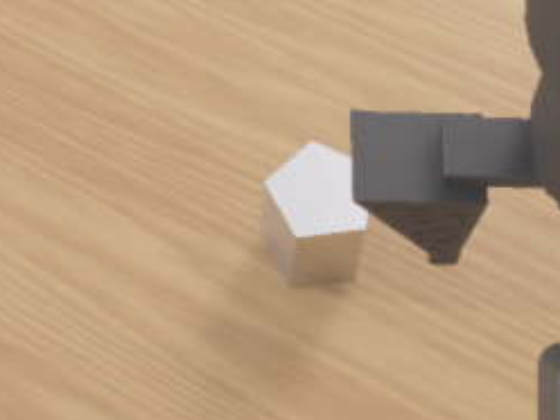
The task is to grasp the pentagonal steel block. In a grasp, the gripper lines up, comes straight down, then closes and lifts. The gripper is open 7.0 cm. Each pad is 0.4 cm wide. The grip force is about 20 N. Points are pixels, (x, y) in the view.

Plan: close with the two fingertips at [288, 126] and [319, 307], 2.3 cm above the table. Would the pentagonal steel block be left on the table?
No
